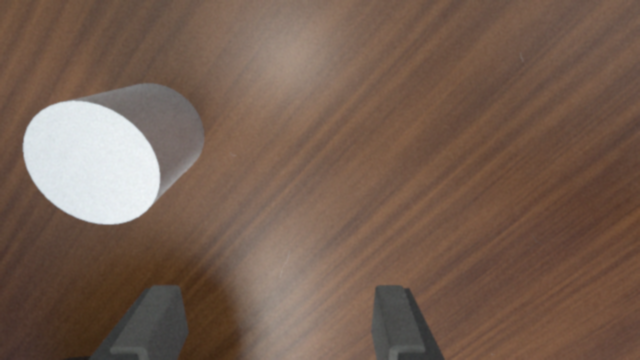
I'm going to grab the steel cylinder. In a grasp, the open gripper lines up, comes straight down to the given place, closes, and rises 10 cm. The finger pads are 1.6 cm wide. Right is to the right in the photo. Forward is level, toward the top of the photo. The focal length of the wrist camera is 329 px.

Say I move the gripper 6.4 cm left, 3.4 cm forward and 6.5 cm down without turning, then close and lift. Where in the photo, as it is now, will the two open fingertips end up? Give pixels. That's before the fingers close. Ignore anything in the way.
(77, 137) and (206, 138)

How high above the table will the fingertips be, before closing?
1.4 cm

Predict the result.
It's held firmly, and lifts cleanly.

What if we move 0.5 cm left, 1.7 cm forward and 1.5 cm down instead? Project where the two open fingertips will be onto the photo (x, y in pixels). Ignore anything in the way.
(178, 232) and (352, 232)

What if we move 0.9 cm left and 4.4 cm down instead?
(201, 230) and (333, 230)

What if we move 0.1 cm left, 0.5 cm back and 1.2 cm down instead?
(197, 294) and (362, 294)

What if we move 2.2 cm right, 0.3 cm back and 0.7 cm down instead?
(266, 299) and (438, 298)
